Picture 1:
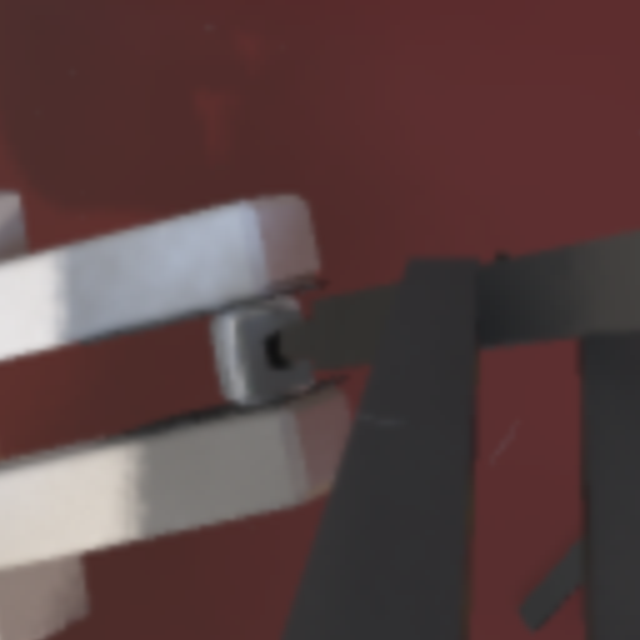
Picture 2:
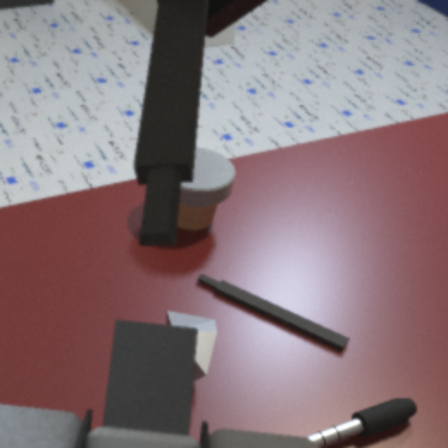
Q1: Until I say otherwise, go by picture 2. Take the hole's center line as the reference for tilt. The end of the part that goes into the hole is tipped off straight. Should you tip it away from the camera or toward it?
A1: away

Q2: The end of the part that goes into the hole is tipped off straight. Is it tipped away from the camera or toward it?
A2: toward

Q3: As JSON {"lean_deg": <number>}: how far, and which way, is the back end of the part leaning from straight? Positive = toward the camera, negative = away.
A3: {"lean_deg": -16}

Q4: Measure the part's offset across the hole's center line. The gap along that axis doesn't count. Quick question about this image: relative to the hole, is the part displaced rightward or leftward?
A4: It's displaced leftward.
